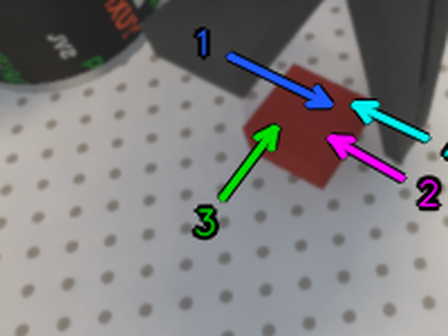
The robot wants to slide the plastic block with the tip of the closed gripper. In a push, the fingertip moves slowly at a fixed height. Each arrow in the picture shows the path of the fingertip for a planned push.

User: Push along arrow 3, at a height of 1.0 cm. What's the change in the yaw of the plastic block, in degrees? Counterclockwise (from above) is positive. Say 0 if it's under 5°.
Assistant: -23
